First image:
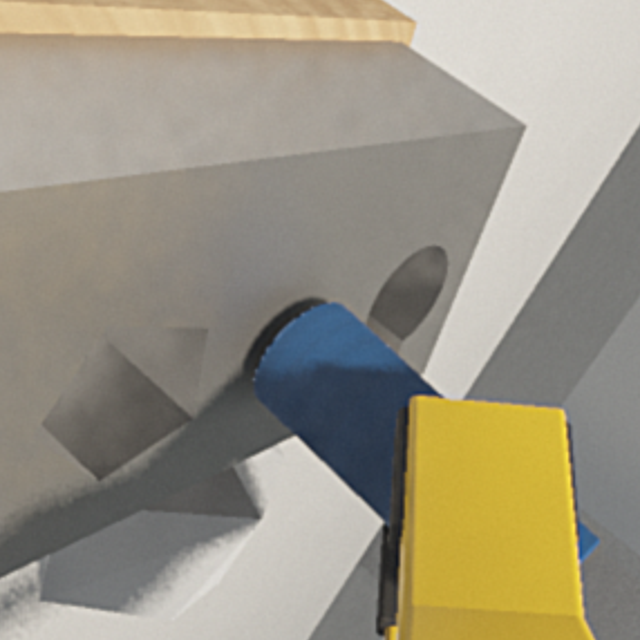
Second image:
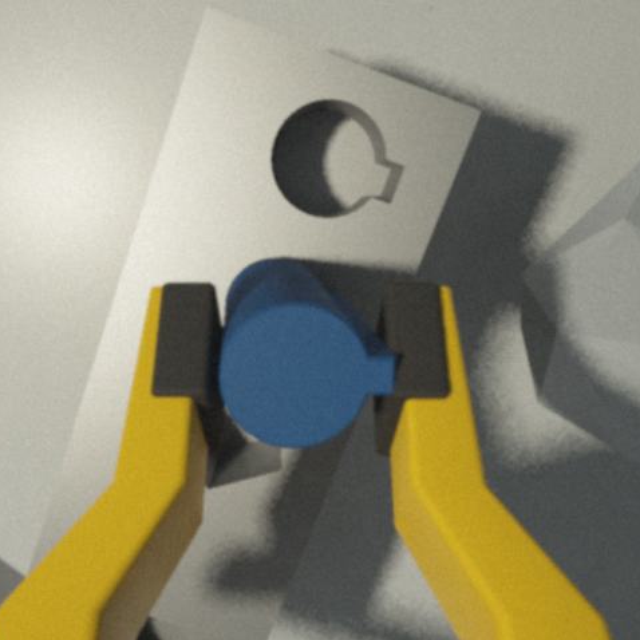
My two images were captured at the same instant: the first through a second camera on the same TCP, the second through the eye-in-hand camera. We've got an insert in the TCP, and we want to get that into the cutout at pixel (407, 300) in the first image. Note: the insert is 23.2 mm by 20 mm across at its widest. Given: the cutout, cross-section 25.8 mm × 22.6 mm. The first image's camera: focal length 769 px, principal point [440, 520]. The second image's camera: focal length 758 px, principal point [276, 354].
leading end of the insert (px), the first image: [301, 353]
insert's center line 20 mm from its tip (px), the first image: [390, 437]
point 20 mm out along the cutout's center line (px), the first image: [488, 363]
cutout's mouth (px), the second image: [328, 159]
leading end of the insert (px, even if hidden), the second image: [274, 307]
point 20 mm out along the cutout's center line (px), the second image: [332, 155]
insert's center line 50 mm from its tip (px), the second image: [293, 370]
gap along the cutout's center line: 0.27 cm
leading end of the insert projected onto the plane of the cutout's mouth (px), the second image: [275, 305]
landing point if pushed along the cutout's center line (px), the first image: [289, 343]

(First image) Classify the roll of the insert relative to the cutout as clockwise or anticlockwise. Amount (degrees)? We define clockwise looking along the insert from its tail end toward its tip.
anticlockwise, 20 degrees

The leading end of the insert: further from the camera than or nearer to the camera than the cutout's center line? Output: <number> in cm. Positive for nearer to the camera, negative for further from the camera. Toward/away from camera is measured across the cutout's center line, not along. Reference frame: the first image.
2.45

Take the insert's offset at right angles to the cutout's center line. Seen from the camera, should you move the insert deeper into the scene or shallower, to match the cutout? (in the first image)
Deeper

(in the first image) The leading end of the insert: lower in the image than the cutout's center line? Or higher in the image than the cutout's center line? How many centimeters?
lower, 1.81 cm

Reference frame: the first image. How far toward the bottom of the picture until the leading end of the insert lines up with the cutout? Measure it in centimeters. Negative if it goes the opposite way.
-1.81

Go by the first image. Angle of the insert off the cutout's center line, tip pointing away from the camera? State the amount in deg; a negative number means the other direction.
-4

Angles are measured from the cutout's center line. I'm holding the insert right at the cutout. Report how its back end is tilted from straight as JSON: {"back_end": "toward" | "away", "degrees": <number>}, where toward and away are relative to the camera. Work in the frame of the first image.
{"back_end": "away", "degrees": 4}

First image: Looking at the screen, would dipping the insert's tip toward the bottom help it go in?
Yes

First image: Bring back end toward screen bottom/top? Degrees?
Toward screen top, 4°
